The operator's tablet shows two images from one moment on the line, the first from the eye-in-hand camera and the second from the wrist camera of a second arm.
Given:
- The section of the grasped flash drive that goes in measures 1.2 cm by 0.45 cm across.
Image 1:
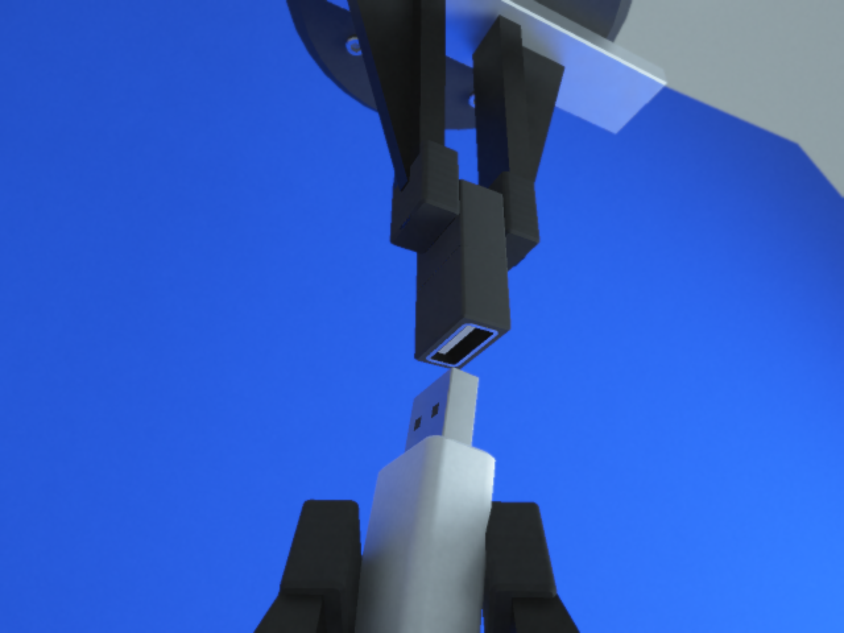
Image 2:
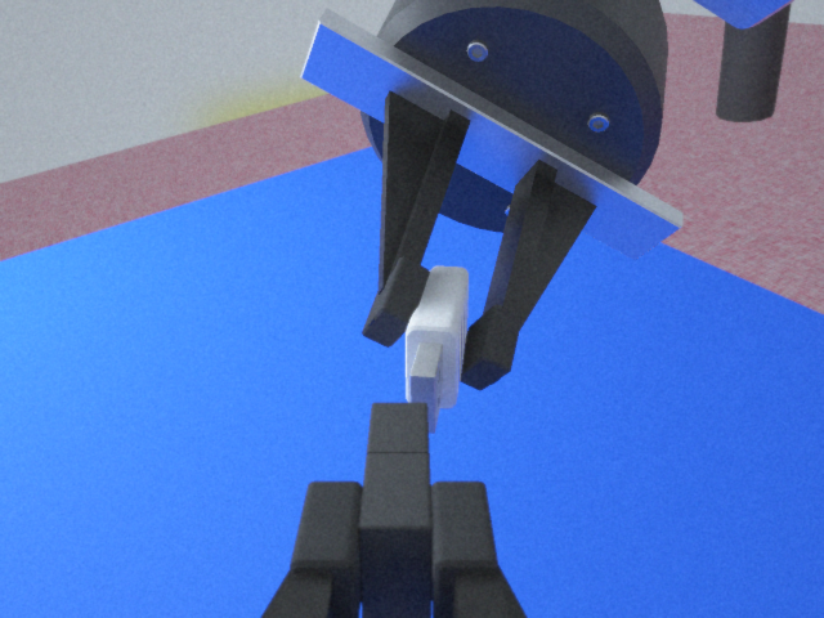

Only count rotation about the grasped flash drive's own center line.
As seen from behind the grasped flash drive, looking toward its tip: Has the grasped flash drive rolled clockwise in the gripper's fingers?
Yes

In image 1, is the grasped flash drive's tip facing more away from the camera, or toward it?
Away

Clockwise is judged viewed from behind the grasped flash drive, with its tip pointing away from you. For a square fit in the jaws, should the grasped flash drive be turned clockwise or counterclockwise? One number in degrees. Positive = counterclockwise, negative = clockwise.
29
